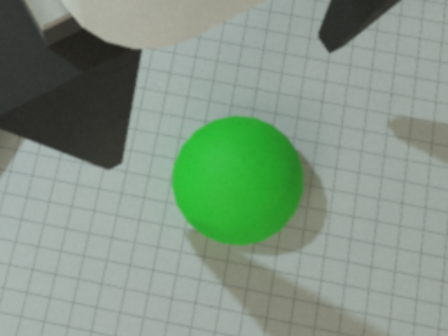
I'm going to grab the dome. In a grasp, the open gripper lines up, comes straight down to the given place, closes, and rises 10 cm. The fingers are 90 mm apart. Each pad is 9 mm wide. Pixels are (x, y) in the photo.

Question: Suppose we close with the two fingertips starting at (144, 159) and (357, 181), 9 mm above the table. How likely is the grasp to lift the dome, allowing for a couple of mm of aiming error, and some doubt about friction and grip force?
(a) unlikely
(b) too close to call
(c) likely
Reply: c
